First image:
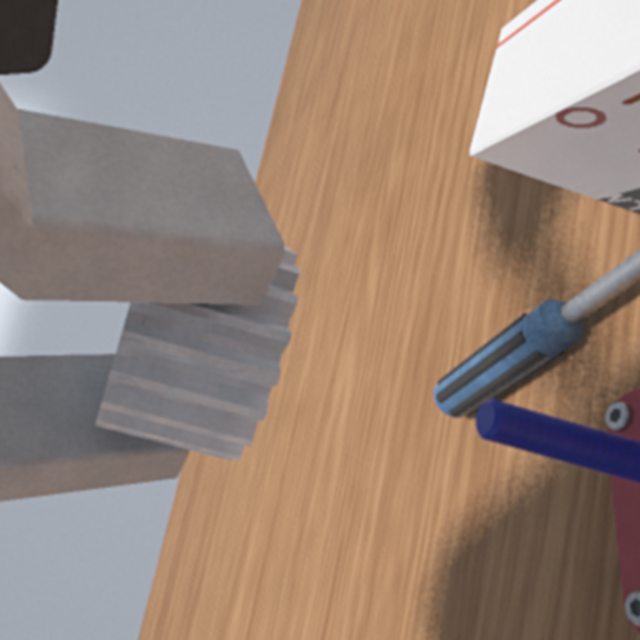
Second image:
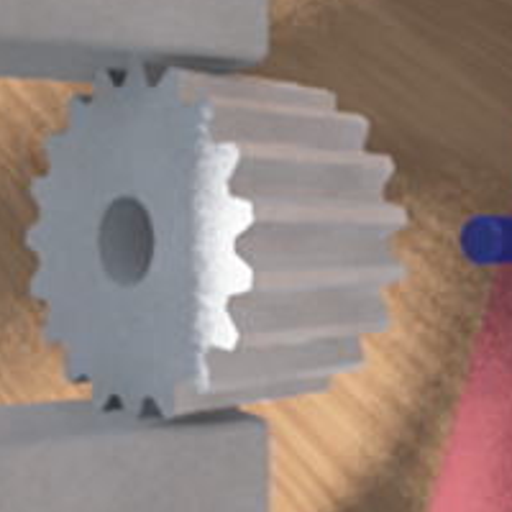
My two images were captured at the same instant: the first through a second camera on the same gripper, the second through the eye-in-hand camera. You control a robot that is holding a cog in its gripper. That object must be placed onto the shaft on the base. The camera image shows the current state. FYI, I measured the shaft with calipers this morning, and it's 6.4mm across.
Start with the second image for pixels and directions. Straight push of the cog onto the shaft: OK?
Yes. It's lined up and straight, so guide it straight on.
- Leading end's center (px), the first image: [258, 353]
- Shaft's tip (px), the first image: [484, 418]
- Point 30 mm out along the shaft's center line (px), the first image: [300, 365]
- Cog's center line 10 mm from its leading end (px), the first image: [192, 334]
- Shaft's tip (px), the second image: [477, 239]
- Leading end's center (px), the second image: [281, 240]
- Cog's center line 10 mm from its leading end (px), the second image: [207, 240]
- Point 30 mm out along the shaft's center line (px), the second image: [321, 241]
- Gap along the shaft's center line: 36.4 mm
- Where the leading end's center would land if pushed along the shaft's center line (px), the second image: [478, 238]
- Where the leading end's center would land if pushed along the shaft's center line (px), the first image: [484, 417]
